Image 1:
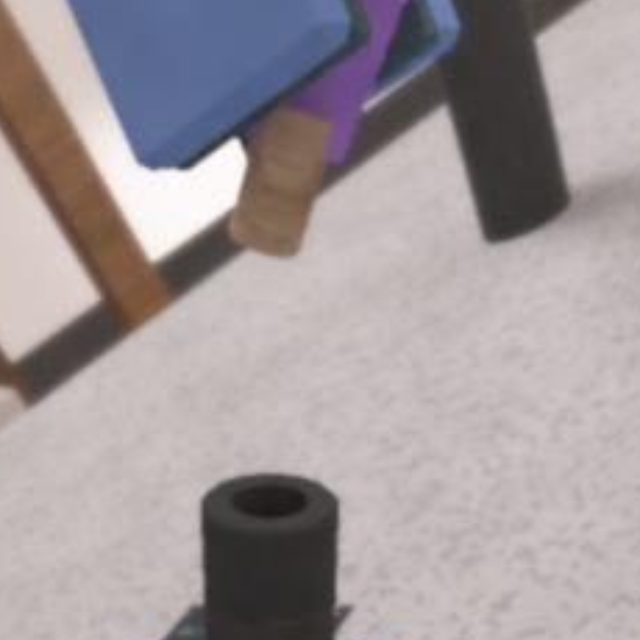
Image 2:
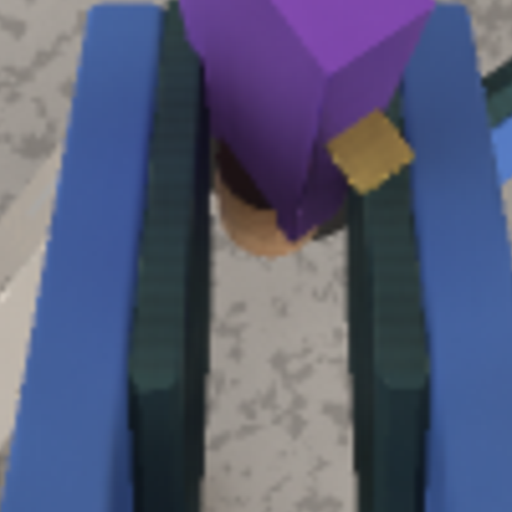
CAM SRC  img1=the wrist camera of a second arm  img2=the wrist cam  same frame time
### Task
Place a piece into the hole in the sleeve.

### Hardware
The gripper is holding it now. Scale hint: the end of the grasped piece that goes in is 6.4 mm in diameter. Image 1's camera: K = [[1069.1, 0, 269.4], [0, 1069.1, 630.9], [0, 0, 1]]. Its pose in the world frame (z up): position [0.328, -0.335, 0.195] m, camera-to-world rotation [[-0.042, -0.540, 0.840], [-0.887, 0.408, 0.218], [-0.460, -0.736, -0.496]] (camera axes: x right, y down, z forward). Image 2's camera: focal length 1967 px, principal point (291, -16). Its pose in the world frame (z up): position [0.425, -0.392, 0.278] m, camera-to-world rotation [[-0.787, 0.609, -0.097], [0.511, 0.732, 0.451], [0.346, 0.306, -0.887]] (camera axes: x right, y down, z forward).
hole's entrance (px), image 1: (269, 500)
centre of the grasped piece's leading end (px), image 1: (263, 241)
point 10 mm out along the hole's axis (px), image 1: (269, 397)
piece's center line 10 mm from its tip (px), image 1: (297, 120)
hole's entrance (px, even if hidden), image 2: (295, 153)
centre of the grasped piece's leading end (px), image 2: (270, 207)
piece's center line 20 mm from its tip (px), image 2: (275, 107)
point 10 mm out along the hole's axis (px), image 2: (306, 156)
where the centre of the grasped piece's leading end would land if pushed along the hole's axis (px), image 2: (251, 193)
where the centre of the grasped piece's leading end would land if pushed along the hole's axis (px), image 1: (264, 480)

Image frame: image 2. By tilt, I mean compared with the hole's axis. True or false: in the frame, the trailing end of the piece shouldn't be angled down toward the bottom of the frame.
False

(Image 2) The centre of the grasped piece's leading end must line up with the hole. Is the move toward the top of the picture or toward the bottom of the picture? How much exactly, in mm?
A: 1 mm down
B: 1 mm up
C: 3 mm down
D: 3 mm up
D

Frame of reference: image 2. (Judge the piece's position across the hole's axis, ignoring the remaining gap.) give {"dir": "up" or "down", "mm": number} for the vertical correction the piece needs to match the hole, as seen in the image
{"dir": "up", "mm": 3}

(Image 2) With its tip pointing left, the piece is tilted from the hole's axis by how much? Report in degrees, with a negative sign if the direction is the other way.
-2.6

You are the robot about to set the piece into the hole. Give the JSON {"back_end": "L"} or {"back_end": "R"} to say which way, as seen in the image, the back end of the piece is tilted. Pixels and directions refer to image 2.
{"back_end": "L"}

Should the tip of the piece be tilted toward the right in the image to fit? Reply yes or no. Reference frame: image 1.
yes

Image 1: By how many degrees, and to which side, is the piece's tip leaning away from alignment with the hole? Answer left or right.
15.9 degrees, left
